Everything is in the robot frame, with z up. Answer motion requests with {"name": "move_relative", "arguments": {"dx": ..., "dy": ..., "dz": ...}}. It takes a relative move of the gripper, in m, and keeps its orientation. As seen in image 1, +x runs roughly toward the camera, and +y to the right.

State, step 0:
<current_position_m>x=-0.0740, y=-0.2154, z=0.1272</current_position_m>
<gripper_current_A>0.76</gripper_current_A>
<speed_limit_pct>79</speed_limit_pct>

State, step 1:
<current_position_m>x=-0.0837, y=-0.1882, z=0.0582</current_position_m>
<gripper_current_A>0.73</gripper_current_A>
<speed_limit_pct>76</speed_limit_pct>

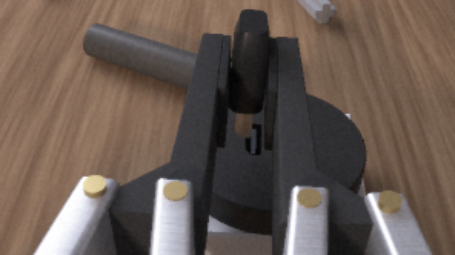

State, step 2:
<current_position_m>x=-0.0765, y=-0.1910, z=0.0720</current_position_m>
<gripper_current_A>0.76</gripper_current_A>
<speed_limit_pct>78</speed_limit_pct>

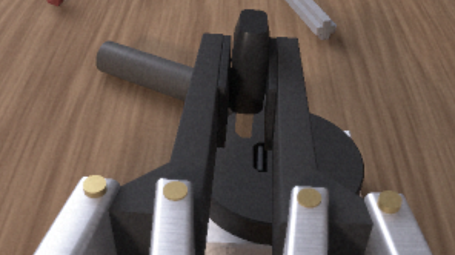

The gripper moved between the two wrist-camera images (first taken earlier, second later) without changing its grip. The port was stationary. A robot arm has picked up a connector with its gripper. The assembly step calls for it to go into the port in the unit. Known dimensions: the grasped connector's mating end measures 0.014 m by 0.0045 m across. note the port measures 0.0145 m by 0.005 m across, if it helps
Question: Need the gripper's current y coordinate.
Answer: -0.1910 m

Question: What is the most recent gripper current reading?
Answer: 0.76 A

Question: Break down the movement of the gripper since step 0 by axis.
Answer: x=-0.0025, y=0.0244, z=-0.0552
